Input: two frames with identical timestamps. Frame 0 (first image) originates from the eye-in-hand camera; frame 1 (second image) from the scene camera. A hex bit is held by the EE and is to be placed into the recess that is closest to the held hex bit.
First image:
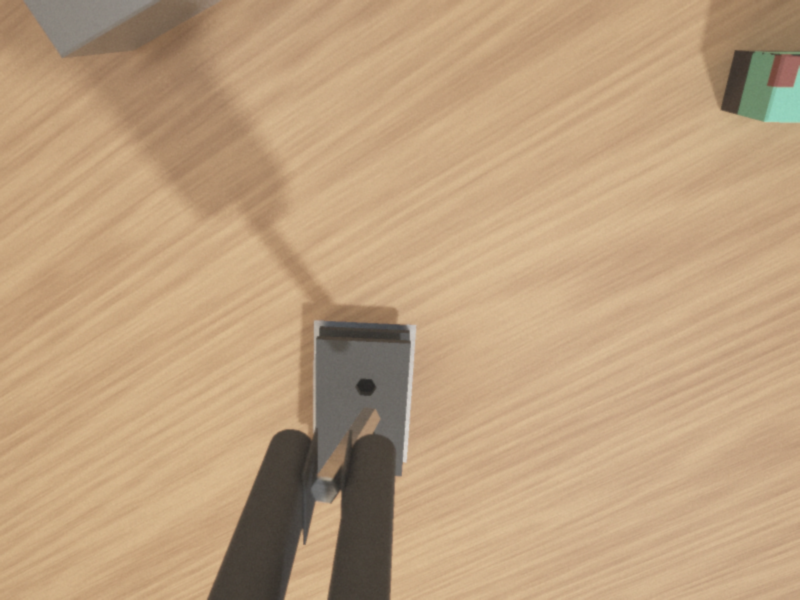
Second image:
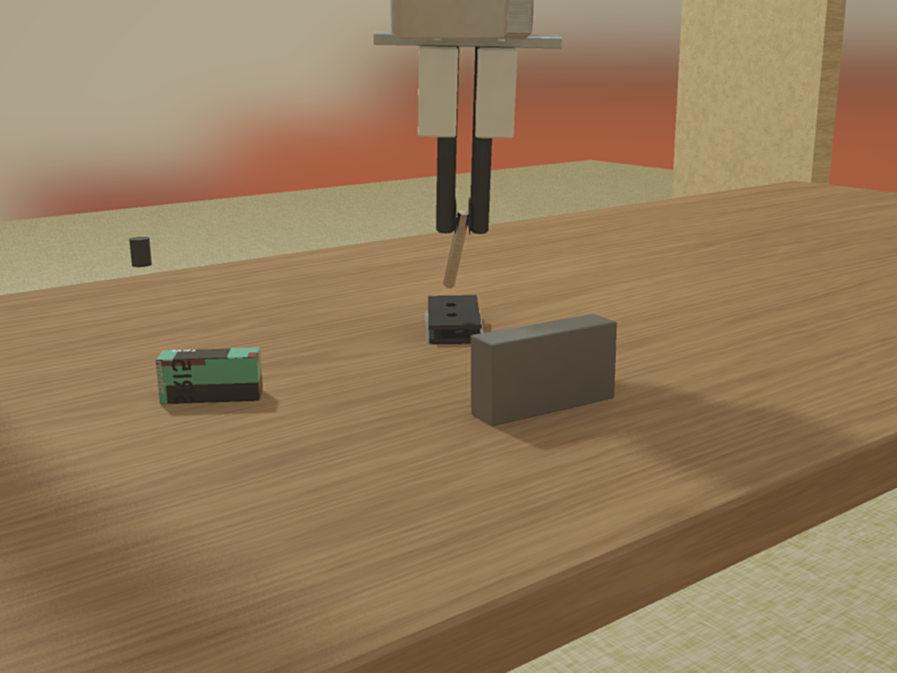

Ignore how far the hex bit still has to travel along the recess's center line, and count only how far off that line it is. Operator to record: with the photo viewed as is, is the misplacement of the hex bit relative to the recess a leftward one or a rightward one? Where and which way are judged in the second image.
Leftward
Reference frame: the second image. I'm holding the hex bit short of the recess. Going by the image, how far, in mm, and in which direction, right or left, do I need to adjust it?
1.9 mm, right
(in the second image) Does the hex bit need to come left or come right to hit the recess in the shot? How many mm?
Right, 1.9 mm
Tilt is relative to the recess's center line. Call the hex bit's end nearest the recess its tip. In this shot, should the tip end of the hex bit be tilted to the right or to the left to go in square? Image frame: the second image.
It should be tilted to the right.
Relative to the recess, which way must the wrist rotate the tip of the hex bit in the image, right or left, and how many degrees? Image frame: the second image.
Right, 11 degrees
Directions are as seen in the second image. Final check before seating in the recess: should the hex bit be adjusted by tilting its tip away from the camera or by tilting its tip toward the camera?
It should be adjusted by tilting its tip 11° toward the camera.
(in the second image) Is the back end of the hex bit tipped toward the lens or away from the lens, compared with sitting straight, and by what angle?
Toward the lens, 11°
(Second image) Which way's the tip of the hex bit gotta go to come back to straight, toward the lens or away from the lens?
Toward
